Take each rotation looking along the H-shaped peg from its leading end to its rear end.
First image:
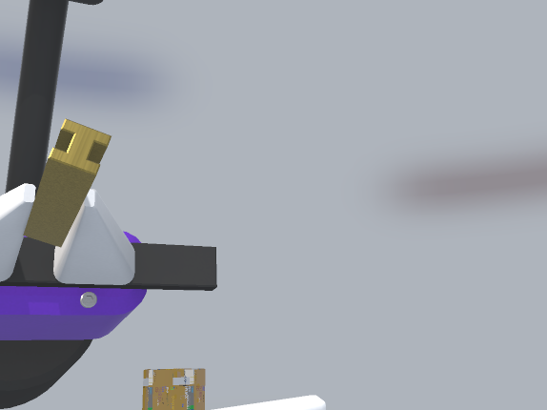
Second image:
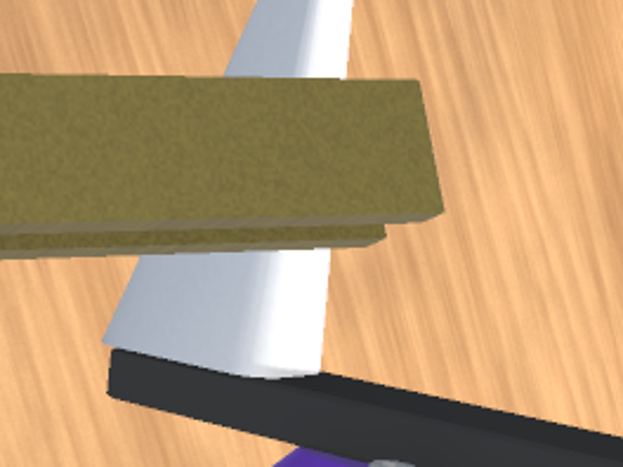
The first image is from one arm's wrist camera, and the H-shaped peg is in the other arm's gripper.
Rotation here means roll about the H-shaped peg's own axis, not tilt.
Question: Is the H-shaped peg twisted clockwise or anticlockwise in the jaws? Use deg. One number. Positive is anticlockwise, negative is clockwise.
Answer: -16.5
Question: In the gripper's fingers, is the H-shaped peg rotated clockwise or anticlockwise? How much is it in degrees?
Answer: Clockwise, 16.5°
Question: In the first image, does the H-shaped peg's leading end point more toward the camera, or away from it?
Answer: Toward
